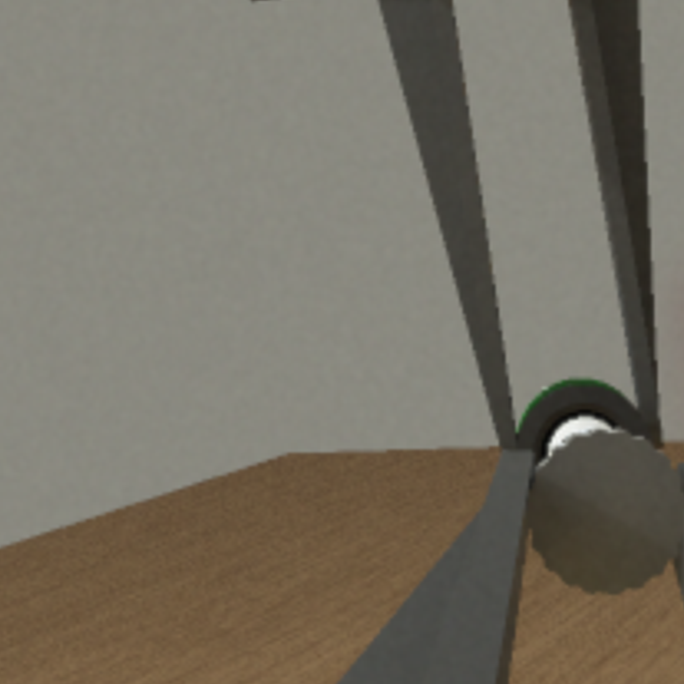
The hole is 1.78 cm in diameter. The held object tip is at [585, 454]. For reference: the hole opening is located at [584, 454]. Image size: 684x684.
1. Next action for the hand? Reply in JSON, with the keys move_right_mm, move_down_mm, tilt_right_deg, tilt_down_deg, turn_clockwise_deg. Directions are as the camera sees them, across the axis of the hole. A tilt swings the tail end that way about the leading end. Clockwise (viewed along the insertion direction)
{"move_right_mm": 0.0, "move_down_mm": 0.5, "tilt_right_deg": 0, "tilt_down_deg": 0, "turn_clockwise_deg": 0}
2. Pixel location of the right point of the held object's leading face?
[618, 454]
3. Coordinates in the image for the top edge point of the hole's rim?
[584, 409]
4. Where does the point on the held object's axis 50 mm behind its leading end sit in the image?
[593, 475]
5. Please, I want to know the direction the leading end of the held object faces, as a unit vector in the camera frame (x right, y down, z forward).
[-0.04, 0.10, 0.99]
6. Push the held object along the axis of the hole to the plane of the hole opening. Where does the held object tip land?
[584, 451]
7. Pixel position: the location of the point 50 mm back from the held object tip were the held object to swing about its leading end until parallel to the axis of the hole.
[593, 475]
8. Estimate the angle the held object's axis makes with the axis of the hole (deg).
0°
